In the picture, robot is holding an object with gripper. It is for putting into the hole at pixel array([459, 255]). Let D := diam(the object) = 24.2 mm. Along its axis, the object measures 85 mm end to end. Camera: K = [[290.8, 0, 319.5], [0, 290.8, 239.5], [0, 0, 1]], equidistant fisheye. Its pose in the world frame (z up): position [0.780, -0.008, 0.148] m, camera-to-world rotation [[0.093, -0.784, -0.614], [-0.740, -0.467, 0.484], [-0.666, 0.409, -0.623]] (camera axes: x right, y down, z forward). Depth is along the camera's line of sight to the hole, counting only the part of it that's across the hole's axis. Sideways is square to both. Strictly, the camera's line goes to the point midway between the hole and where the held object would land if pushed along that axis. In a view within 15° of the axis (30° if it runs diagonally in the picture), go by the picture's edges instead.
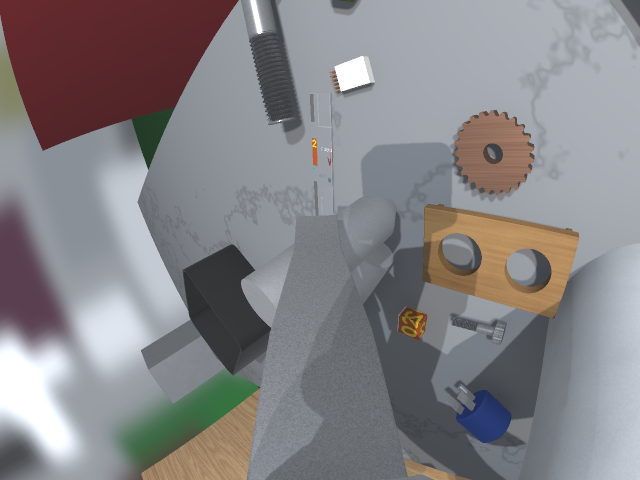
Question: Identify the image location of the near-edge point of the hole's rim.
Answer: (475, 242)
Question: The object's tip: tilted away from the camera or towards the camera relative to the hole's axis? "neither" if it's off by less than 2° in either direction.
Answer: towards
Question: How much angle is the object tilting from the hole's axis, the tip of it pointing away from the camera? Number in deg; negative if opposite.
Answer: -6
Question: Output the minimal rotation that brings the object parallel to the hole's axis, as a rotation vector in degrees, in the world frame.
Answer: [0, 6, 0]
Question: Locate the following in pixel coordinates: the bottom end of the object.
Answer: (388, 206)
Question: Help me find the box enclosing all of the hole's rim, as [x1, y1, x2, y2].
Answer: [438, 233, 481, 275]
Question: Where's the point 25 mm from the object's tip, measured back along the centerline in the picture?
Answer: (360, 228)
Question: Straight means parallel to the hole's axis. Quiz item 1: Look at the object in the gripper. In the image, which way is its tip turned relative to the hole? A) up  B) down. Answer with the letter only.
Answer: A
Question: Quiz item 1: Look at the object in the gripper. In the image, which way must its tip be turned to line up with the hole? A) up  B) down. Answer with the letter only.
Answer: B
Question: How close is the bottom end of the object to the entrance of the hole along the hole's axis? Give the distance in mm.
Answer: 5 mm
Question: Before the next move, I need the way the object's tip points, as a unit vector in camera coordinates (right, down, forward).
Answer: [0.67, -0.49, 0.55]
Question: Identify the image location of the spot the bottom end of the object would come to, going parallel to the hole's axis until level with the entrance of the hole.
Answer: (393, 203)
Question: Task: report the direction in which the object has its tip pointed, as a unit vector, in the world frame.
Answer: [0.11, 0.00, -0.99]
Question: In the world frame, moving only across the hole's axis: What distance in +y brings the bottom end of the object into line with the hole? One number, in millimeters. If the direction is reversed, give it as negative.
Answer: -44
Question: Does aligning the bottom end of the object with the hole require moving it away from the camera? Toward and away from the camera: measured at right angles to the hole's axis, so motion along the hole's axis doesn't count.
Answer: no
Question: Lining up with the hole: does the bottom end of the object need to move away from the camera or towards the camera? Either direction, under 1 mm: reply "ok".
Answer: towards
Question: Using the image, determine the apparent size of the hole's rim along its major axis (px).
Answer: 46
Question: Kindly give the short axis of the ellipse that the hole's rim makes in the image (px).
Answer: 39
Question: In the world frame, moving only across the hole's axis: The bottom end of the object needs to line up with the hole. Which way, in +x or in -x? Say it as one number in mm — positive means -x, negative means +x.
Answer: 9
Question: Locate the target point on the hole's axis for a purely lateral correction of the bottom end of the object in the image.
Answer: (456, 259)
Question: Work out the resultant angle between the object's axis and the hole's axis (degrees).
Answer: 6
